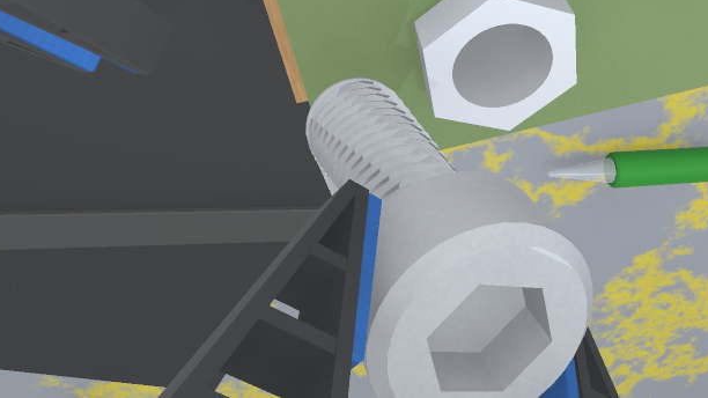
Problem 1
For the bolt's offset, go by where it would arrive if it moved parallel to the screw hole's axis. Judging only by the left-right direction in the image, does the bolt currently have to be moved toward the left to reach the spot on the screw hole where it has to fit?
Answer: No
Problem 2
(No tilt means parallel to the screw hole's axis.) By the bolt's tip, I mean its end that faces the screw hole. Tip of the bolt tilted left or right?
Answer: Left
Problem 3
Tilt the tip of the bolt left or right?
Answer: Right
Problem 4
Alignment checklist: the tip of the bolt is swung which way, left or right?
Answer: left
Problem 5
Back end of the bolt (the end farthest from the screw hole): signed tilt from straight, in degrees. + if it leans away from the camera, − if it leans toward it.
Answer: -13°
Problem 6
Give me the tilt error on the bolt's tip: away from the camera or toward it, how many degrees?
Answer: Away from the camera, 13°
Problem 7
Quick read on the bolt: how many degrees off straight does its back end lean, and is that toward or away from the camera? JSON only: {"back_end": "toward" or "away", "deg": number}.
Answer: {"back_end": "toward", "deg": 13}
